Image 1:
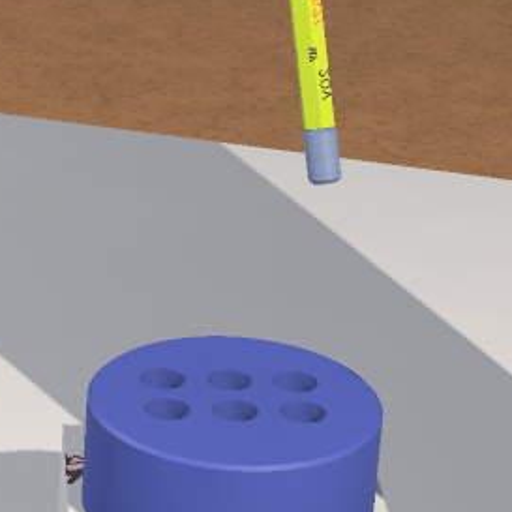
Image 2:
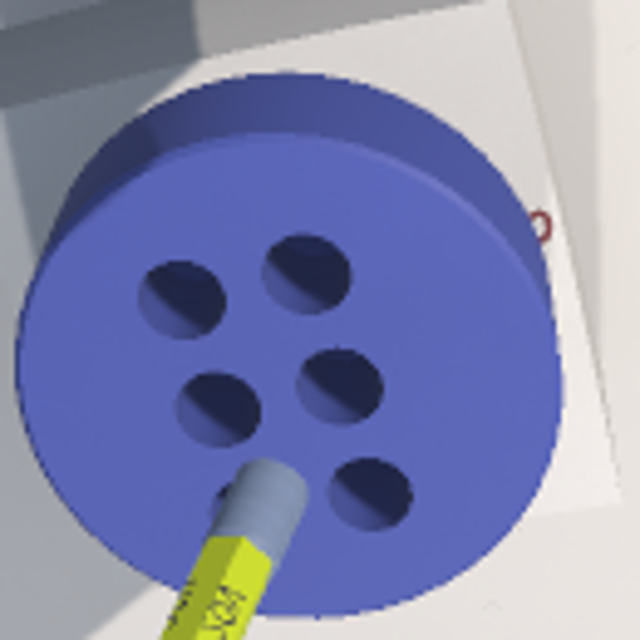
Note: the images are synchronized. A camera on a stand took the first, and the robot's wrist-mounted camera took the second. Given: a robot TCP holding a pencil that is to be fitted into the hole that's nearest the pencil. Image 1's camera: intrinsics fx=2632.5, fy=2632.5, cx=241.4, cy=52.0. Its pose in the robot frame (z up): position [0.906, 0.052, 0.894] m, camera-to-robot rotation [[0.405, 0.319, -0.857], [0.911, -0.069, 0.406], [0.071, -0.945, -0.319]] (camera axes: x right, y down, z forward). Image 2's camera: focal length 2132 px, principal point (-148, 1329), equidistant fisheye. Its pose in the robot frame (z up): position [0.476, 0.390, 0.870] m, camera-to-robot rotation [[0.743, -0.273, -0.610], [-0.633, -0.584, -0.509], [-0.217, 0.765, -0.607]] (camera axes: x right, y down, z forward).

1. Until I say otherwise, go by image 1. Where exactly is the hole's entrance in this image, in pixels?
(303, 411)

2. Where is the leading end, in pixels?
(325, 182)

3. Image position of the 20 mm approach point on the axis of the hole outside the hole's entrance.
(309, 334)

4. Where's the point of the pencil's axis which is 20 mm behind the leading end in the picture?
(315, 95)

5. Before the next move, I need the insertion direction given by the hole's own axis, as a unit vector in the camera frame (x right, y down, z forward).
[-0.07, 0.95, 0.32]

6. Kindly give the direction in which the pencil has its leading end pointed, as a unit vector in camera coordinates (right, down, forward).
[0.11, 0.99, 0.06]

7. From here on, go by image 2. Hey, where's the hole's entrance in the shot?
(306, 274)

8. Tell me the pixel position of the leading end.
(274, 482)

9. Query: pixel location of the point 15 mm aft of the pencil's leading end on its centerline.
(230, 577)

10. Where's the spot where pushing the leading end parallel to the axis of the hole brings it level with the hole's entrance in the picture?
(302, 271)

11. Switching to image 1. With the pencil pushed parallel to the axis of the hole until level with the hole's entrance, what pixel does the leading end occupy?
(305, 411)

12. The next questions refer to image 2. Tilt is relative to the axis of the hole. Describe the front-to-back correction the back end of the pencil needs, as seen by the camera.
Leaning toward the camera

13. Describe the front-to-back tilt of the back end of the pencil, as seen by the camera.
Leaning away from the camera
